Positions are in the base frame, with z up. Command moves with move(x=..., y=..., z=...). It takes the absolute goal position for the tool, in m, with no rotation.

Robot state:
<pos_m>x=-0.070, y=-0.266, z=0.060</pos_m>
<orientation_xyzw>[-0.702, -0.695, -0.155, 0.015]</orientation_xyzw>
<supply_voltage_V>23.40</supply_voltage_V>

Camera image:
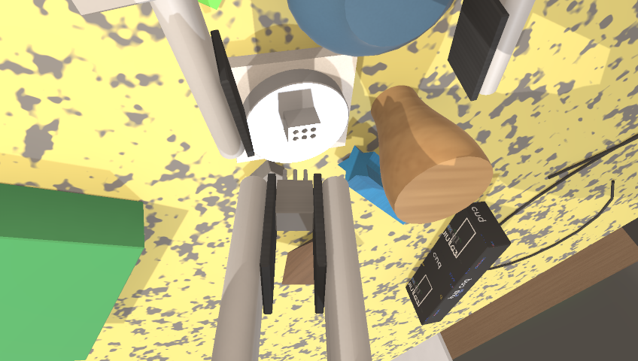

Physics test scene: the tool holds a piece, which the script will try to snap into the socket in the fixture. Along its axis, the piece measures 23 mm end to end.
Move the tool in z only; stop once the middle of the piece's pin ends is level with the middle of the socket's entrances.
move(x=-0.070, y=-0.266, z=0.037)

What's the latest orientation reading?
[-0.702, -0.695, -0.155, 0.015]
